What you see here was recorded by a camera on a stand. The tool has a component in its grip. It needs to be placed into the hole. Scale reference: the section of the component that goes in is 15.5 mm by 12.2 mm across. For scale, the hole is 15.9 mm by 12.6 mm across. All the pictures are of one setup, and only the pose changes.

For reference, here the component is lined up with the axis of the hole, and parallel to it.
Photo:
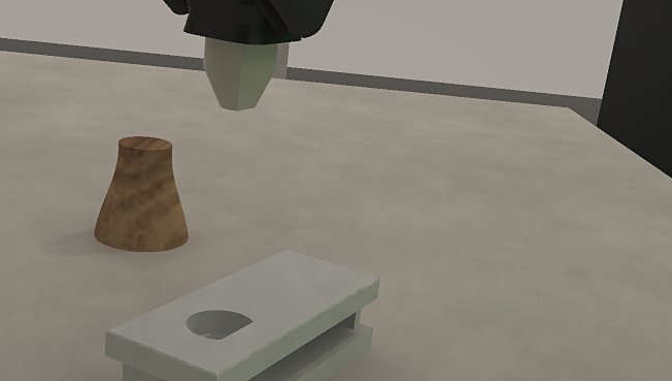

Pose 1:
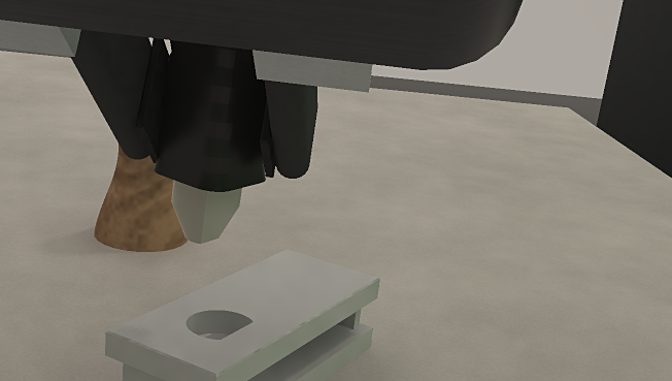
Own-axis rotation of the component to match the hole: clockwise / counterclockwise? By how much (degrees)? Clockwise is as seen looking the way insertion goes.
counterclockwise, 1°
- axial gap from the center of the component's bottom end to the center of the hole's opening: 19.7 mm

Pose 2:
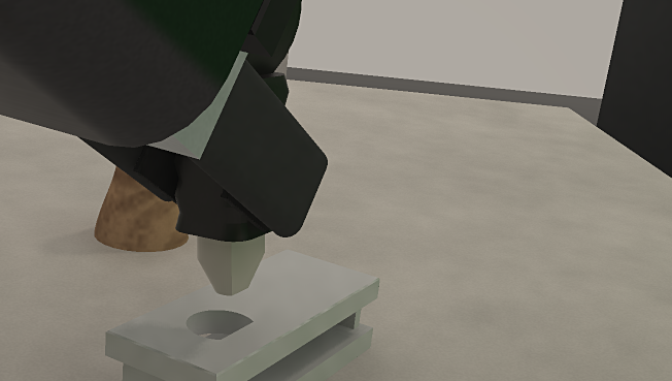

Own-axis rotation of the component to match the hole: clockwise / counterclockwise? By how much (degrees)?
0°
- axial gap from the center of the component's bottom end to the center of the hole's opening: 9.6 mm

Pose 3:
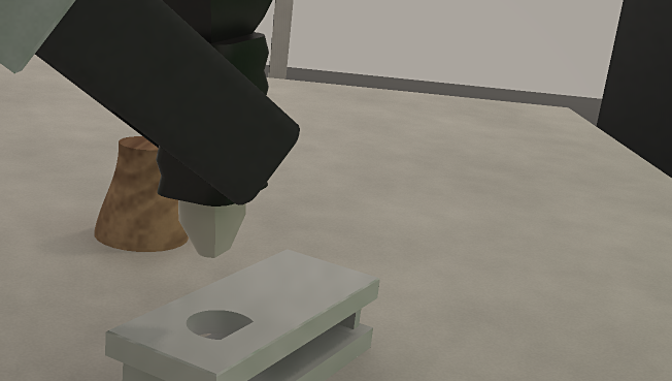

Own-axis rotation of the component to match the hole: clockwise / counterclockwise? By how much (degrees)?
clockwise, 4°
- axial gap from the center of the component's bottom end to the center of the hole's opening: 17.0 mm

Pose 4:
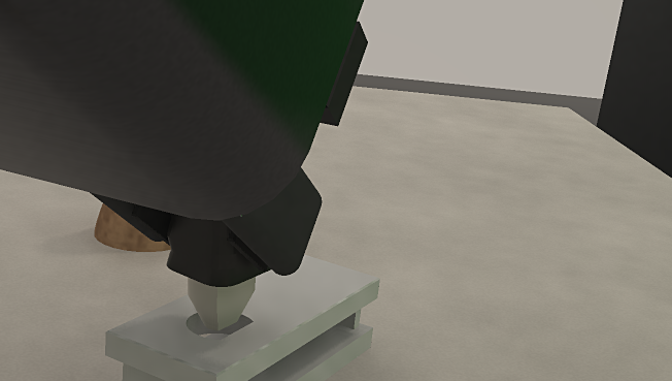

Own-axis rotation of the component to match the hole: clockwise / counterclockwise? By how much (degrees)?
counterclockwise, 6°
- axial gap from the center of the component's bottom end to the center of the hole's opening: 0.4 mm

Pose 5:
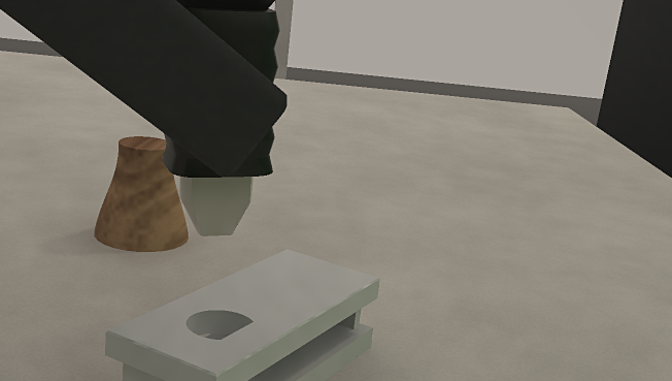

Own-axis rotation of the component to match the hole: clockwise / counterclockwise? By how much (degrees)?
counterclockwise, 40°
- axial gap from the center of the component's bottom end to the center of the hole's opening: 23.2 mm

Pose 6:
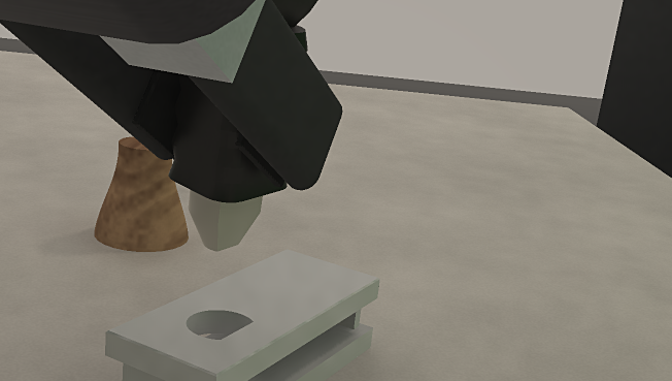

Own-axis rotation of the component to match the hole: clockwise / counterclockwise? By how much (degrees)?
counterclockwise, 9°
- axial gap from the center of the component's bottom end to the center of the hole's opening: 21.7 mm
